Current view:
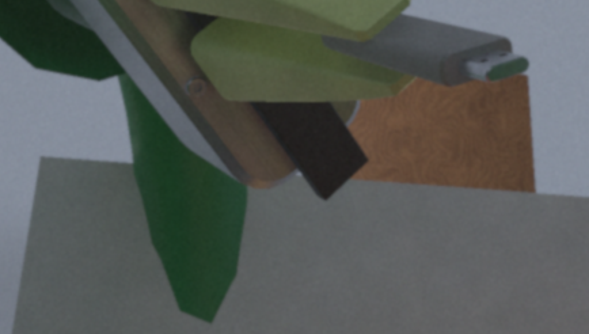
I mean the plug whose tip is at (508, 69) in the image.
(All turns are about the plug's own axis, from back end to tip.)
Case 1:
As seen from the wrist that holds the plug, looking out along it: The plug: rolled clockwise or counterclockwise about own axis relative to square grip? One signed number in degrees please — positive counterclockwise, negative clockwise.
25

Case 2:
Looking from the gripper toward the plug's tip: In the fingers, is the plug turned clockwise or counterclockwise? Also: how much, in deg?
Counterclockwise, 25 deg

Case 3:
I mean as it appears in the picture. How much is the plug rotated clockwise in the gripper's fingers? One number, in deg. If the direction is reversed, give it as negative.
25

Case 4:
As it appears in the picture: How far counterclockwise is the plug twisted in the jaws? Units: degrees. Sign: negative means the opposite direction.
-25
